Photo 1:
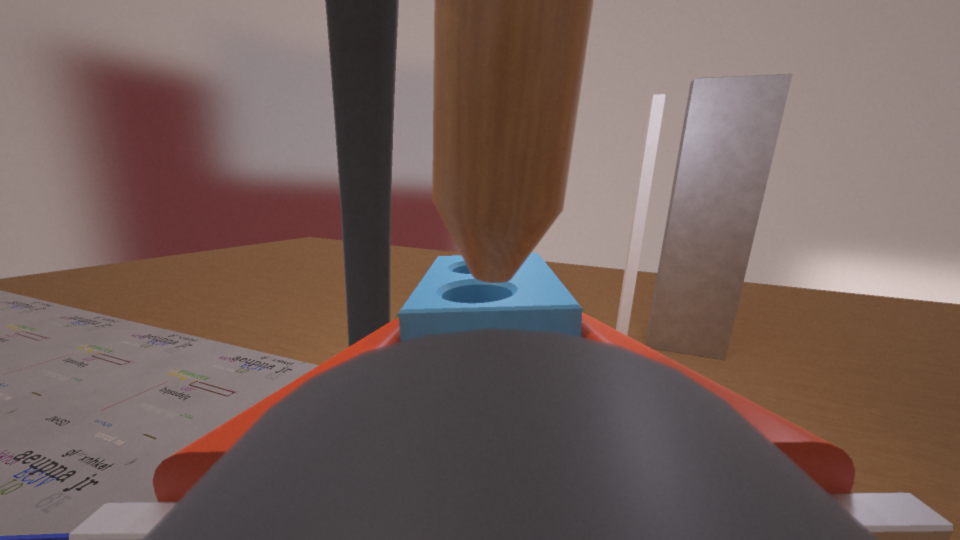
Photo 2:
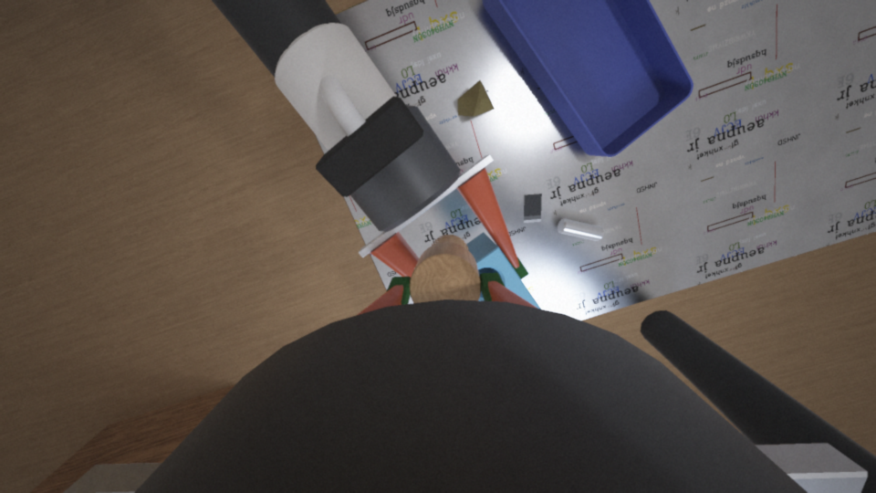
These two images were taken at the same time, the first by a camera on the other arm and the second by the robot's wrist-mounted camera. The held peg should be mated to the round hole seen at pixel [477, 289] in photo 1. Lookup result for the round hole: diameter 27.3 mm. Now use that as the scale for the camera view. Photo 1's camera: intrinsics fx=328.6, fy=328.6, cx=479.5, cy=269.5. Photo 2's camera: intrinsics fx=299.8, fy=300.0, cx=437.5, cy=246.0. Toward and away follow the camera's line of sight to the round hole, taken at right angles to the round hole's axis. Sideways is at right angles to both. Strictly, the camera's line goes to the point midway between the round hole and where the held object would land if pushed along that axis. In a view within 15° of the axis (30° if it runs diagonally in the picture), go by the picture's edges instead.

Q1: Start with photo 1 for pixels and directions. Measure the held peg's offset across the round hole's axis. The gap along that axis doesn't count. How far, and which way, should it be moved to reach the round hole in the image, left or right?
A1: 4 mm left

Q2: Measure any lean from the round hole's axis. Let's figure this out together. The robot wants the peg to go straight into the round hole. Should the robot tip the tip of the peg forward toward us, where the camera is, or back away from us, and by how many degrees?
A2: Forward toward us, 6 degrees.

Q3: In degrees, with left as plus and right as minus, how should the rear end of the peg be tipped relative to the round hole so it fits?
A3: +5°

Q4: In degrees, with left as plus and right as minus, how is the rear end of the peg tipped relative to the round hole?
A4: -5°

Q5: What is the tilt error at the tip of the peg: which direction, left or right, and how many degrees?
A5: Left, 5°

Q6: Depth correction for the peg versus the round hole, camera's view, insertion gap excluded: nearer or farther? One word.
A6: farther
